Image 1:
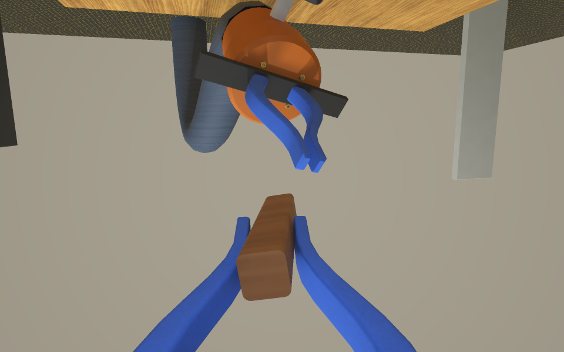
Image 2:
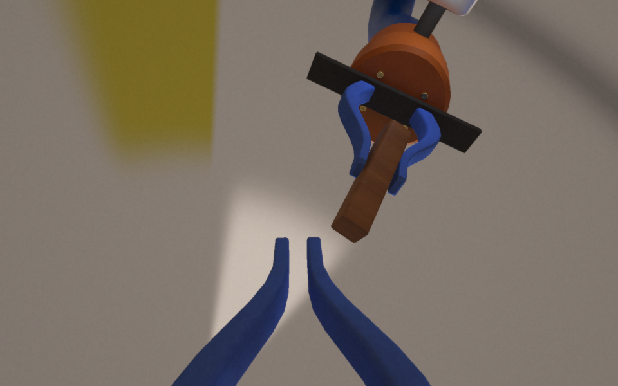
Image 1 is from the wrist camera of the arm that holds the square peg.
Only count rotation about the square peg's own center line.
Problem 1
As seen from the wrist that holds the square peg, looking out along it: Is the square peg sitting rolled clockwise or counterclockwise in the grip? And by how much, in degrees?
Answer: Counterclockwise, 9°
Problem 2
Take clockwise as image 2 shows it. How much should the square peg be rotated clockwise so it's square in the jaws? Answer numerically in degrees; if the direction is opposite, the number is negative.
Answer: -9
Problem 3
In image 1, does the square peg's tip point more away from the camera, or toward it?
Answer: Away
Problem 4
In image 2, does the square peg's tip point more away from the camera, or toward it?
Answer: Toward
